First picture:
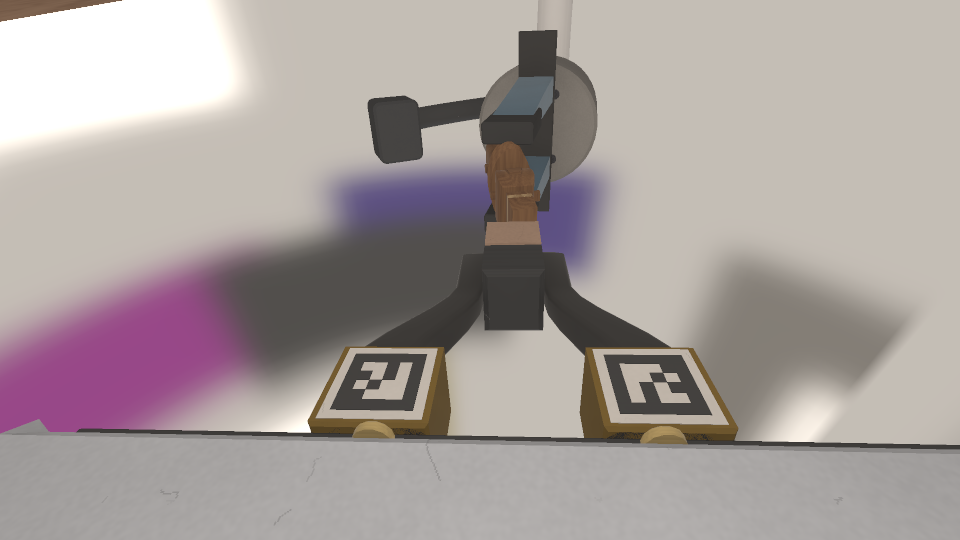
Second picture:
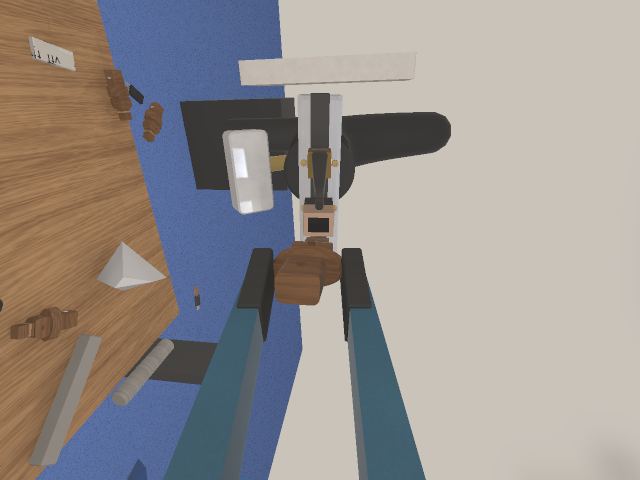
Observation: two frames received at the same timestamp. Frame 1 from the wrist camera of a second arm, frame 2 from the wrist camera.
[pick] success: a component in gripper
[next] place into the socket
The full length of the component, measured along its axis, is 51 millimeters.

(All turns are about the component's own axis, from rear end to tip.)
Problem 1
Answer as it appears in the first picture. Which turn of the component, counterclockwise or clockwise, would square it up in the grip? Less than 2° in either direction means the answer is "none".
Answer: none
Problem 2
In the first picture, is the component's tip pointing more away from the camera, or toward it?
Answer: toward
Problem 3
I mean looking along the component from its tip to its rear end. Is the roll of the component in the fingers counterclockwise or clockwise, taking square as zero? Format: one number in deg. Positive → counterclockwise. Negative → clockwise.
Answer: 1
